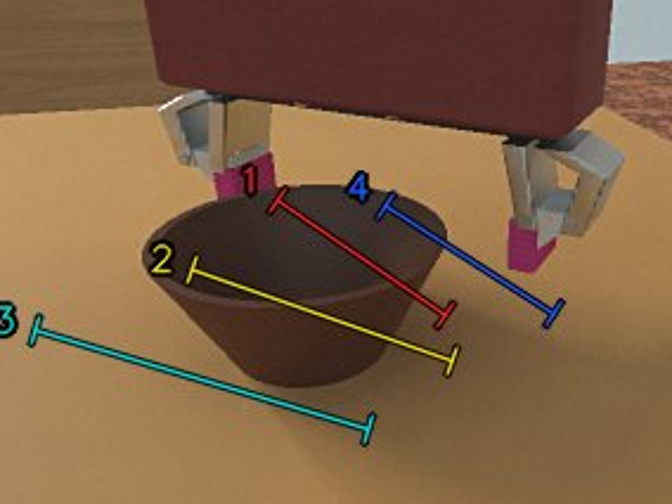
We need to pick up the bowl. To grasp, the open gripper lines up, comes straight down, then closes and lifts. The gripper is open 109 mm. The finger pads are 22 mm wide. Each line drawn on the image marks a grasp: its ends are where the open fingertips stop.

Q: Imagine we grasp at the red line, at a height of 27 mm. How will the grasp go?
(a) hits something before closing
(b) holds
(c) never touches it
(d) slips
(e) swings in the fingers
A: b
